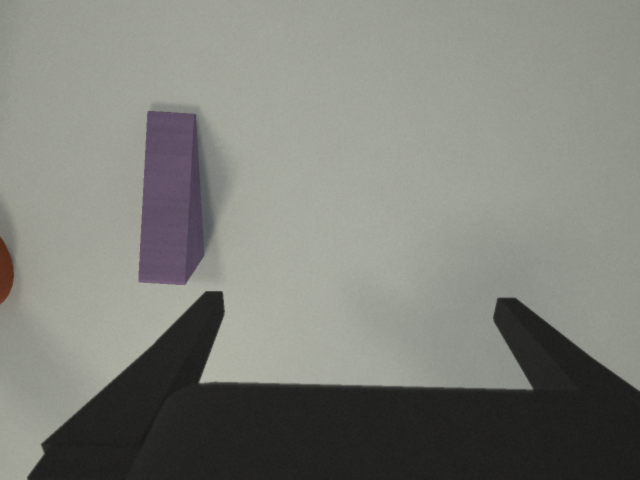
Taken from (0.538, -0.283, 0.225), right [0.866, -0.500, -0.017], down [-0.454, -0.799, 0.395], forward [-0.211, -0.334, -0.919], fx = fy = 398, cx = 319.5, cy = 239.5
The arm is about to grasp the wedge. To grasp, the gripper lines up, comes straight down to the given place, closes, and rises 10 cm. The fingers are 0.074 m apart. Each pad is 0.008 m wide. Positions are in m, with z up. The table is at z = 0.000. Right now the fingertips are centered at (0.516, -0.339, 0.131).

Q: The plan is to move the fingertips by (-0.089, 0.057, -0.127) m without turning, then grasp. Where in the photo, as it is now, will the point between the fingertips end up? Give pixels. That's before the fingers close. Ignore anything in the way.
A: (156, 173)

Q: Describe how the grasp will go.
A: It's held firmly, and lifts cleanly.
